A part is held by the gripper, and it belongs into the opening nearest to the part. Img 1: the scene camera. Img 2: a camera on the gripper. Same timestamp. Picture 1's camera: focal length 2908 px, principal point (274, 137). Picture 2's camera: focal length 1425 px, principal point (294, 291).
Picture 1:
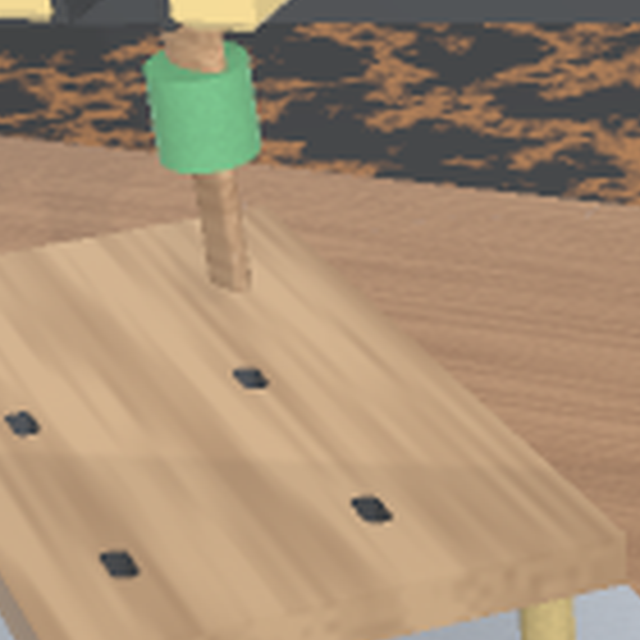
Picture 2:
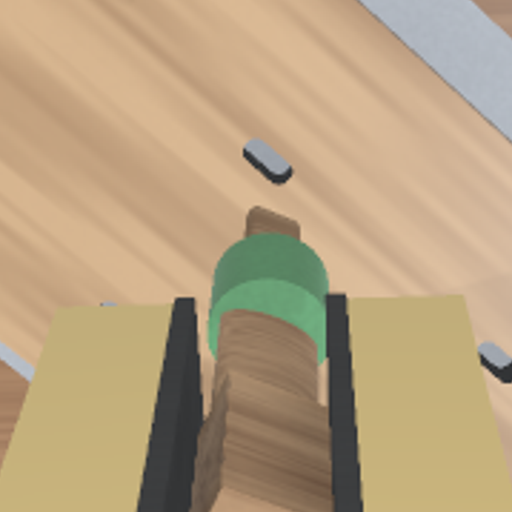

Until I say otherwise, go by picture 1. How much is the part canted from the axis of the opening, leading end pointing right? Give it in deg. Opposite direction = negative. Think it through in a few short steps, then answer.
Leading end at (231, 284)
20 mm back along its center line: (202, 100)
If it were straight, that would be at (216, 92)
The difference has a component of 15.2 px left
At about 10.34 px/mm, that's 15.2 / 10.34 = 1.5 mm
Its back end leans asin(1.5 / 20) = 4° that way, so its leading end points right
Answer: 4
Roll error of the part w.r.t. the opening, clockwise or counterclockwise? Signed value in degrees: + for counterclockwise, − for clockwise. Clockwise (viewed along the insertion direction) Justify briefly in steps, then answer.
Across its leading end, its midline runs from (222, 288) to (240, 279)
Matched to the opening, that would run from (220, 287) to (241, 281)
So it's rolled about 19° counterclockwise
Answer: 19
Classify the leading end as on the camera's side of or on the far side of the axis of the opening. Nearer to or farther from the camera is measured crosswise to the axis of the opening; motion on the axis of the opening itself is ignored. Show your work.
Picture 1: leading end at (231, 284), opening at (250, 378)
Picture 2: leading end at (273, 222), opening at (267, 162)
Let g be the gap along the axis, d the offset away from picture 1's camera, and s the offset to the right in picture 1
s ≈ -1.2 mm
In picture 1 it looks 9.4 mm out along the axis: 0.92 g + 0.39 d = 9.4
In picture 2 it looks 5.9 mm out along the axis: 0.23 g - 0.83 d - 0.5 s = 5.9
Solving: g = 11.6 mm, d = -3.2 mm
Answer: camera's side
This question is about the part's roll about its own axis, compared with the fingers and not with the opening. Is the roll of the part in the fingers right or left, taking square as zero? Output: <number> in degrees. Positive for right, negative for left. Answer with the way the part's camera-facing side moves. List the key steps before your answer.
Across its leading end, its midline runs from (222, 288) to (240, 279)
Square in the fingers, that would run from (226, 289) to (236, 278)
So it's rolled about 25° left
Answer: -25
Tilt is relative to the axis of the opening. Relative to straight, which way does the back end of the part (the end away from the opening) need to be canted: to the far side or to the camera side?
Far side
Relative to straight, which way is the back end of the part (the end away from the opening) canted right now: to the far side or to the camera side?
Camera side
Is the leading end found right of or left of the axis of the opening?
left
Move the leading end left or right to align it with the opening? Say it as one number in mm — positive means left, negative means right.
-1.2
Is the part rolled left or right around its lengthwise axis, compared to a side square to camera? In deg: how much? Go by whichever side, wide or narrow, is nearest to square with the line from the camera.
Can't tell exactly from this view: somewhere between 0° and 40° right. I'd look again from closer, or from another side.
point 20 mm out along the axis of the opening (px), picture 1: (236, 192)
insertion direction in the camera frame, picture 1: [0.07, 0.95, 0.32]
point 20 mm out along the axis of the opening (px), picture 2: (267, 213)
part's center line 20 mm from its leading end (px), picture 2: (269, 312)
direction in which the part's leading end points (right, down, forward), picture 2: [0.00, -0.42, 0.91]
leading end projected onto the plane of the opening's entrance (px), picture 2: (272, 192)
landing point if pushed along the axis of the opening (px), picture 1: (239, 391)
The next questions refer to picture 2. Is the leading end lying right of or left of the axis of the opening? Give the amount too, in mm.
0.5 mm right
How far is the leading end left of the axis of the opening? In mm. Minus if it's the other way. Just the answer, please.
-0.5
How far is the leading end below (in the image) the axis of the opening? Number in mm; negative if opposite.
3.3
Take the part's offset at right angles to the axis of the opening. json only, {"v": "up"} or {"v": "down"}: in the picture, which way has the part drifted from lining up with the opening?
{"v": "down"}
